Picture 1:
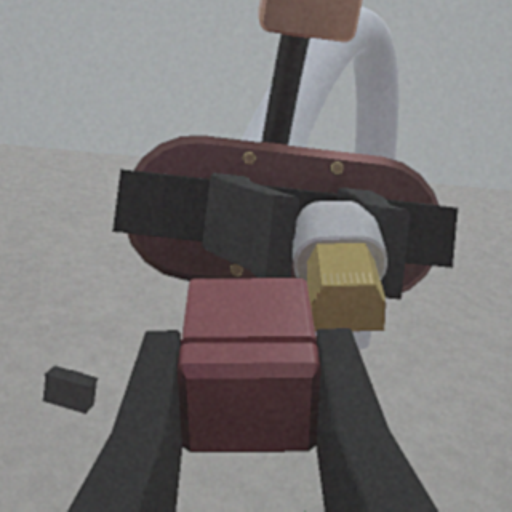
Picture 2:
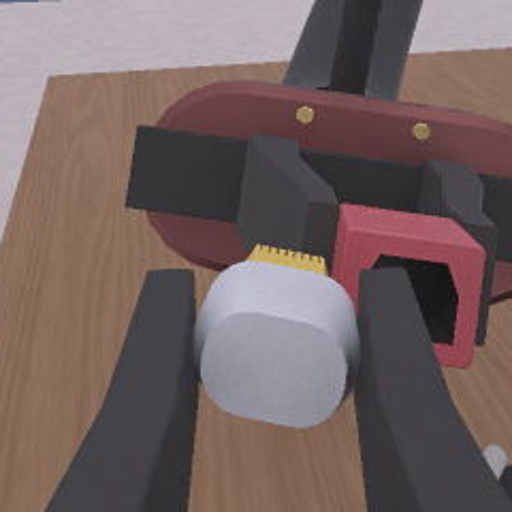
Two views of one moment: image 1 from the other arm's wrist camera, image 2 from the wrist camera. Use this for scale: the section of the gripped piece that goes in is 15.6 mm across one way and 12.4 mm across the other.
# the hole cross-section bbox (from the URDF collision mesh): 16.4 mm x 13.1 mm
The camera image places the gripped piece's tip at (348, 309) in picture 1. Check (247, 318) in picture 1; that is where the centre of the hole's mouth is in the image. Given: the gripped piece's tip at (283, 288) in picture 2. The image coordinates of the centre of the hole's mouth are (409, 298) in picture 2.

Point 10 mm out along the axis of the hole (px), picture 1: (247, 287)
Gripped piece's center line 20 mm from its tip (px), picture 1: (338, 253)
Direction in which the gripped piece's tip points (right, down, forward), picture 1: [-0.04, 0.40, -0.92]
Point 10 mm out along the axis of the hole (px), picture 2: (419, 317)
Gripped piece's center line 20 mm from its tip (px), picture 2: (278, 330)
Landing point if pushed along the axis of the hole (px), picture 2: (283, 283)
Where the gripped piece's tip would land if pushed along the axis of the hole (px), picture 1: (351, 319)

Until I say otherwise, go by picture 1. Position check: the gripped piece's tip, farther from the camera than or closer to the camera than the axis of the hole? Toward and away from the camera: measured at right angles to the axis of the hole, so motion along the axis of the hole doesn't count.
Farther

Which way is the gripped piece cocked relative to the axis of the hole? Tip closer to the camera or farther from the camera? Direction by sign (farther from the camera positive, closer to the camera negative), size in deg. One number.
-0.4

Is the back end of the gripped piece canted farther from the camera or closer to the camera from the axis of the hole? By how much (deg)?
0.4 deg farther

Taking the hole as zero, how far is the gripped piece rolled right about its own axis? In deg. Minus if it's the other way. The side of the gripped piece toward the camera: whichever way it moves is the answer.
-2.6

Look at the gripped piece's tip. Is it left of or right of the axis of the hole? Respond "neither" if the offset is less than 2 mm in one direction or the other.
Right

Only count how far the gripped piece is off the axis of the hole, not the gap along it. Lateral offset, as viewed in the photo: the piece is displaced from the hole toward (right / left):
Right

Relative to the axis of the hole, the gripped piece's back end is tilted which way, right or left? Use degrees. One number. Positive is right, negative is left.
2.2
